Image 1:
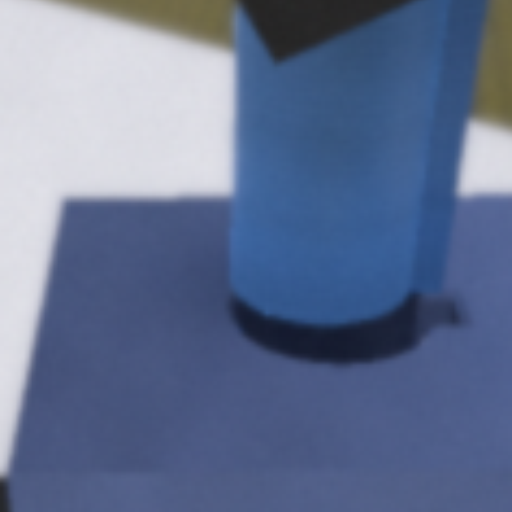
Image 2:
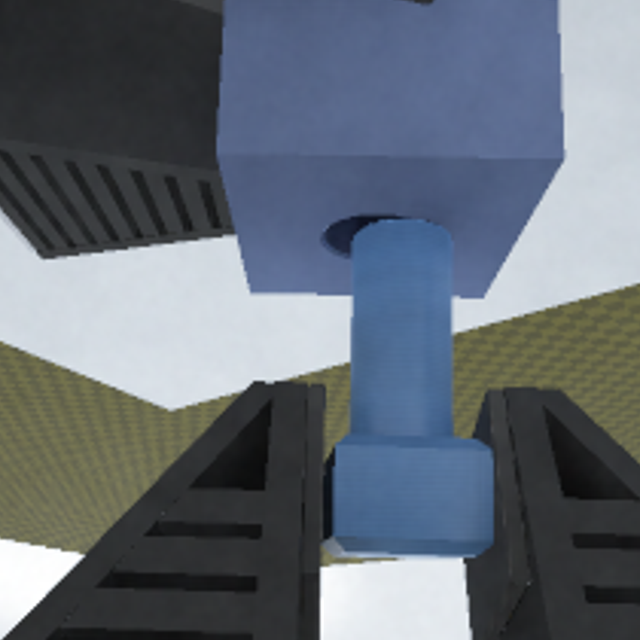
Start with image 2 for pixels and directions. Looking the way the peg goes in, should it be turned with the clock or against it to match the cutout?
Against it
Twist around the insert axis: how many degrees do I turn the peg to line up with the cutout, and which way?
4.3°, counterclockwise
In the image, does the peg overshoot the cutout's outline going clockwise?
Yes.
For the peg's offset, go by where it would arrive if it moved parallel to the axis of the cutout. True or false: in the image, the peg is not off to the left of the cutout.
True
